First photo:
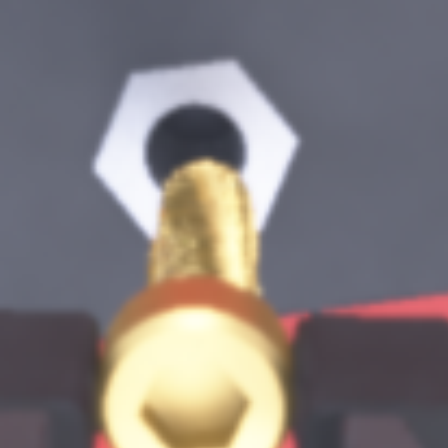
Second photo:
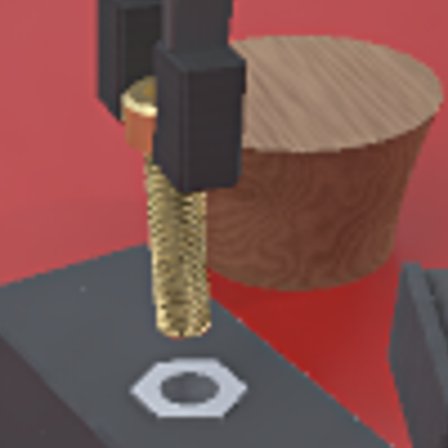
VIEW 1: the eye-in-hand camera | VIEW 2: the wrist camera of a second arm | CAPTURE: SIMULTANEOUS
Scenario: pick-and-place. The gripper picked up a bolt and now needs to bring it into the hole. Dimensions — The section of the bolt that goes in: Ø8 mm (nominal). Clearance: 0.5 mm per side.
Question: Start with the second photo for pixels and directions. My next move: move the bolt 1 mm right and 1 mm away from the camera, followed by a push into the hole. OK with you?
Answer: Not yet. Tilt the bolt's back end 2.9 degrees right, pivoting on its tip. Then make that move, and slide it straight in.

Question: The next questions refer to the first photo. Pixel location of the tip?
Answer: (207, 207)

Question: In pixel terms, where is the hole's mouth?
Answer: (195, 154)

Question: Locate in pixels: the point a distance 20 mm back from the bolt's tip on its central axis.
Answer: (201, 302)

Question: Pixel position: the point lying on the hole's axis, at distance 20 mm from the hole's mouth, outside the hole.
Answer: (191, 221)

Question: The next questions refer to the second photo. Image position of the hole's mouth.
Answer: (189, 388)

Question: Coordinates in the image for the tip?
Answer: (183, 325)

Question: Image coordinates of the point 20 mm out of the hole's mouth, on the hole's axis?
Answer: (188, 273)

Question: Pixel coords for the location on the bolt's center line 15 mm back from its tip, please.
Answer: (177, 235)

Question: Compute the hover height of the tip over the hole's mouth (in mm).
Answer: 12 mm

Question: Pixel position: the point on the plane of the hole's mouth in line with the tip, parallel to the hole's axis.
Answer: (184, 394)

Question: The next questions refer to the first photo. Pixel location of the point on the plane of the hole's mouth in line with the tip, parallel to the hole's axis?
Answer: (208, 168)

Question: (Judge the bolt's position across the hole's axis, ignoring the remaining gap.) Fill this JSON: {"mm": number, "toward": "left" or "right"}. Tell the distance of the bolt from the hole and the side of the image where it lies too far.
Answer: {"mm": 1, "toward": "right"}

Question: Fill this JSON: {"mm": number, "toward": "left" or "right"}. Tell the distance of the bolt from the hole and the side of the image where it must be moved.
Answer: {"mm": 1, "toward": "left"}

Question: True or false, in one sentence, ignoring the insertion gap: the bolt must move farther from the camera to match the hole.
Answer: False, it must not move farther from the camera.

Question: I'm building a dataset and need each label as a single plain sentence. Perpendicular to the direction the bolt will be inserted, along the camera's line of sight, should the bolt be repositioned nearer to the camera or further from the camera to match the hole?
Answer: It should be repositioned nearer to the camera.
